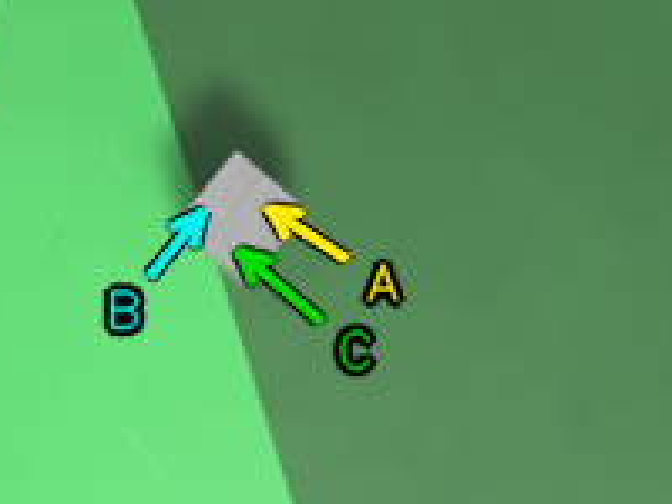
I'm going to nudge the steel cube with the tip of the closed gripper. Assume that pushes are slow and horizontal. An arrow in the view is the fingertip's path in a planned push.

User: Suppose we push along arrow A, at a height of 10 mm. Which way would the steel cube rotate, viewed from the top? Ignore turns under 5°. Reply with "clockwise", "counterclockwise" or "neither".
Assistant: counterclockwise
